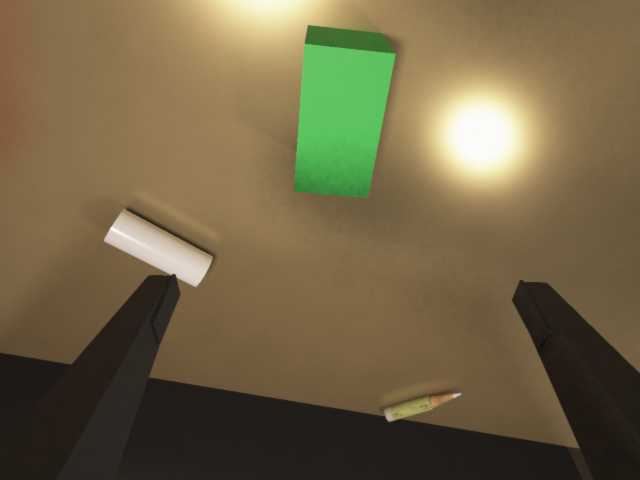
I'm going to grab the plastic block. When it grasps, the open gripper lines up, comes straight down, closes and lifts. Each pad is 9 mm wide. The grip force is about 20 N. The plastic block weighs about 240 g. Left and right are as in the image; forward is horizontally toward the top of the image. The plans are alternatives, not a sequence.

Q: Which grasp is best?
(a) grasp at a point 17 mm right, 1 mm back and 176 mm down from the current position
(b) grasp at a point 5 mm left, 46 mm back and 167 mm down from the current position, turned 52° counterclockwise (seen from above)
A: (a)
